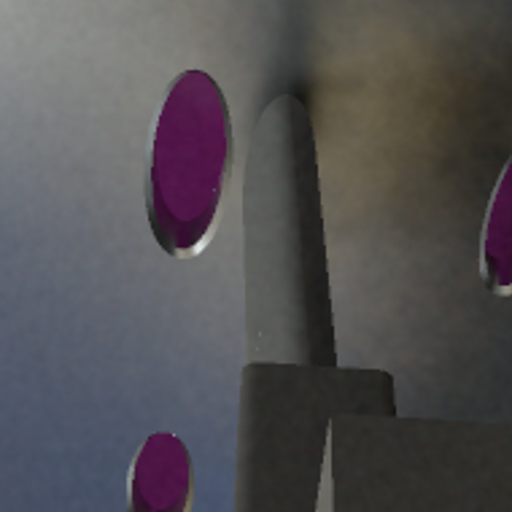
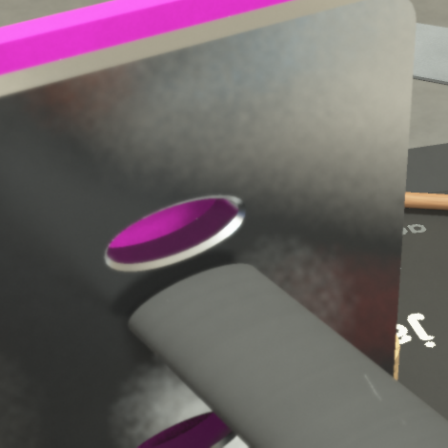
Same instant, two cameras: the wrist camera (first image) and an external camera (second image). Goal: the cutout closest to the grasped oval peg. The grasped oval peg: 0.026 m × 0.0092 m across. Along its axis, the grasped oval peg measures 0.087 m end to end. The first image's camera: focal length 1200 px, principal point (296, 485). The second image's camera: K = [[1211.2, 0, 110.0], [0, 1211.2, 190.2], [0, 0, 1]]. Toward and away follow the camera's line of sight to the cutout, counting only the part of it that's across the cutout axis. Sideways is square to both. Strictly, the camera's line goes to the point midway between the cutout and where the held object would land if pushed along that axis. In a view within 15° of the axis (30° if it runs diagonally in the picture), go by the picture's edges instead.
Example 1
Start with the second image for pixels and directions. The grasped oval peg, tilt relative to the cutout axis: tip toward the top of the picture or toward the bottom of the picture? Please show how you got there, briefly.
Tip at (193, 297)
30 mm back along its center line: (301, 393)
If it were straight, that would be at (302, 386)
The difference has a component of 5.9 px toward the bottom of the picture
At about 6.6 px/mm, that's 5.9 / 6.6 = 0.9 mm
Its tail end leans asin(0.9 / 30) = 2° that way, so its tip points toward the top of the picture
So: Up

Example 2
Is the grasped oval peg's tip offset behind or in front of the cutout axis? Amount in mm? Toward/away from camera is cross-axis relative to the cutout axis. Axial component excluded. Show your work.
The second image: tip at (193, 297), cutout at (177, 232)
The first image: tip at (279, 187), cutout at (187, 170)
Let g be the gap along the axis, d the offset away from the second image's camera, and s the offset downward in the second image
s ≈ 6.9 mm
In the second image it looks 8.9 mm out along the axis: 0.67 g + 0.74 d - 0.02 s = 8.9
In the first image it looks 0.6 mm out along the axis: 0.55 g - 0.56 d + 0.62 s = 0.6
Solving: g = 3.0 mm, d = 9.5 mm
So: Behind, 9.5 mm

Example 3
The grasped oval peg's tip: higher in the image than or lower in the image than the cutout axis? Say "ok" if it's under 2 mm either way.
Lower

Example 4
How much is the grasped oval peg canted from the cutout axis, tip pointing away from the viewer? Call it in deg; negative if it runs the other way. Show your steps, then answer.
Tip at (193, 297)
30 mm back along its center line: (301, 393)
If it were straight, that would be at (302, 386)
The difference has a component of 4.3 px away from the viewer
At about 4.24 px/mm, that's 4.3 / 4.24 = 1.0 mm
Its tail end leans asin(1.0 / 30) = 2° that way, so its tip points toward the viewer
So: -2

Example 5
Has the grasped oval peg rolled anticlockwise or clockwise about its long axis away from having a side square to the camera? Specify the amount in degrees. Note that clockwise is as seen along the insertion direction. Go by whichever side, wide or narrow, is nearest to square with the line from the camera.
Clockwise, 35°

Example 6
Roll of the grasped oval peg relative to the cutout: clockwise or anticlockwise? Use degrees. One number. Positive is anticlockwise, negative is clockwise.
3

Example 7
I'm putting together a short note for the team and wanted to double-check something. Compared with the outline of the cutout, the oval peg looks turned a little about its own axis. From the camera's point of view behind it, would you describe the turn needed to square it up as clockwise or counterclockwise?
Clockwise

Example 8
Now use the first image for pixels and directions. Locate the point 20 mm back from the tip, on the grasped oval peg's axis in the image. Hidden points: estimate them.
(285, 287)

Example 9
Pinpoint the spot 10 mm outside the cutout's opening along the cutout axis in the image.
(182, 216)

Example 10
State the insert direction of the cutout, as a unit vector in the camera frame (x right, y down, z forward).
[0.00, -0.74, 0.68]

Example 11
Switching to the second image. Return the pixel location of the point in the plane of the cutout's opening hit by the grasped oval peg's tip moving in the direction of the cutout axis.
(184, 290)

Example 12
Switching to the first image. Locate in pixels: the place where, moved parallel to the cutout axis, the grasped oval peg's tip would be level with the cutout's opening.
(279, 174)

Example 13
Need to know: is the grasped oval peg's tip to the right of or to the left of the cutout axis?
Right

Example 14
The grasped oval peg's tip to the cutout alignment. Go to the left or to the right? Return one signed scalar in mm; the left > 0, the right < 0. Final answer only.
11.7

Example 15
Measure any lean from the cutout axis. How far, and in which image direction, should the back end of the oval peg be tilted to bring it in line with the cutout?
3° to the left

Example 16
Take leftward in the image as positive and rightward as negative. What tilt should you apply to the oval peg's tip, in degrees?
-3°
